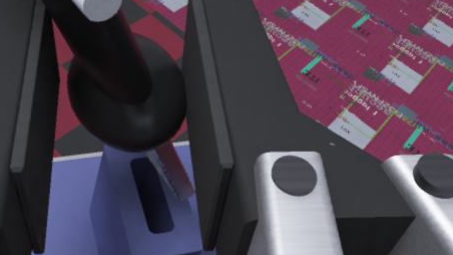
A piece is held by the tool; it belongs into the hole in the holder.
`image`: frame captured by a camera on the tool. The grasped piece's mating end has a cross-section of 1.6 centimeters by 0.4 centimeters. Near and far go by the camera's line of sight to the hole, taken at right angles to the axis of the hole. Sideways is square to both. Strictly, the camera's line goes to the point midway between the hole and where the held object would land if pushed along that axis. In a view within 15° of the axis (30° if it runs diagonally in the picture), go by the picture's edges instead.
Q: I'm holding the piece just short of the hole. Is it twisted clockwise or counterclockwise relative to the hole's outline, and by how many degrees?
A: Counterclockwise, 14.0 degrees.
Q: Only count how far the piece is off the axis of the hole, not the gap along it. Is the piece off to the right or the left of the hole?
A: It's off to the right.
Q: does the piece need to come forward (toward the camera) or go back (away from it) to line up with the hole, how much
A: forward, 4.3 mm
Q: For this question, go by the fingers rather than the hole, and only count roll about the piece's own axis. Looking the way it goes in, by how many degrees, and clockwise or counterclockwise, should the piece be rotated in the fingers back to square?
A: It should be rotated 26.9° clockwise back to square.
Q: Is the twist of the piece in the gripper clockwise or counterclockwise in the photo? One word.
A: counterclockwise
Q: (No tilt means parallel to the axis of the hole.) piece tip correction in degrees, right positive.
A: -26.6
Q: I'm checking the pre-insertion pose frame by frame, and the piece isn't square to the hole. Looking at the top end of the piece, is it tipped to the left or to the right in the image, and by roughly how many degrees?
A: To the left, about 26.6°
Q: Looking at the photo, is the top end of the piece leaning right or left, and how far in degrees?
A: Left, 26.6°
